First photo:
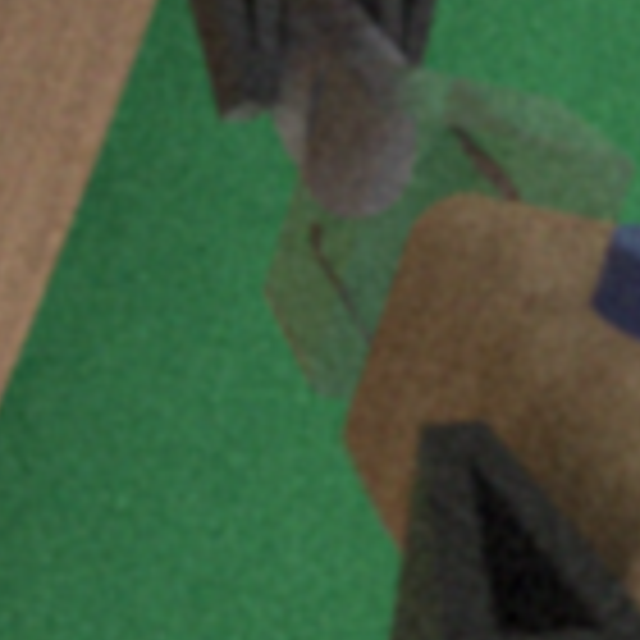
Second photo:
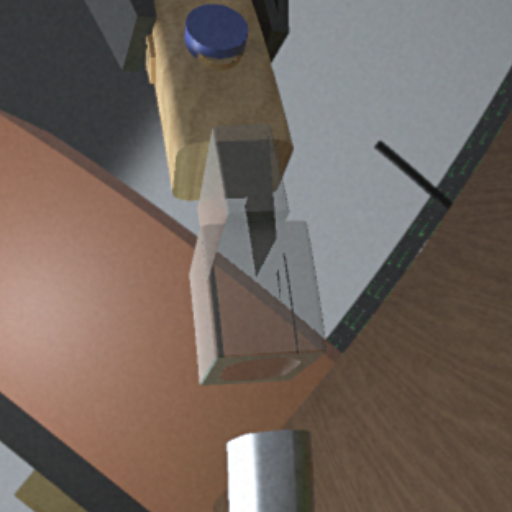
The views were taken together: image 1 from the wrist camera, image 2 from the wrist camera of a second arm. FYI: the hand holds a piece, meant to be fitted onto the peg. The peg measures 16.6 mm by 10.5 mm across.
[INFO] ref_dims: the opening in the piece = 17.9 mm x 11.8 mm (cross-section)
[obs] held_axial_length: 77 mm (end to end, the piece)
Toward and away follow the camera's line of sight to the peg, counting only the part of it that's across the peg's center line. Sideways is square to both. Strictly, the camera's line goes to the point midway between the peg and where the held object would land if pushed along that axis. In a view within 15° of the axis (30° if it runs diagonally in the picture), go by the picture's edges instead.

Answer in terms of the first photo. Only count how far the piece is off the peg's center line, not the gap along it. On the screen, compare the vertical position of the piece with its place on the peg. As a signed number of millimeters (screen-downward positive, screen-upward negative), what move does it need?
-2 mm
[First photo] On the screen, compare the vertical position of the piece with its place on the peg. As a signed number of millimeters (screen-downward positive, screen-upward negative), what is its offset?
+2 mm
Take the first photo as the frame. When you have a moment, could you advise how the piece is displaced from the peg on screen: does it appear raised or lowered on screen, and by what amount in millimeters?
Lowered, 2 mm
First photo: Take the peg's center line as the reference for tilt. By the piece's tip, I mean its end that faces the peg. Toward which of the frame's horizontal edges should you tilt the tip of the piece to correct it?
Toward the top edge
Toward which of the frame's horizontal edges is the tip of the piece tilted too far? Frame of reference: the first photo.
Toward the bottom edge
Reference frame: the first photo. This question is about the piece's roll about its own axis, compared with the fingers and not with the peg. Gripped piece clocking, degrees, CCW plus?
-12°
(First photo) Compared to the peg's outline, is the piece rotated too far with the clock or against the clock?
with
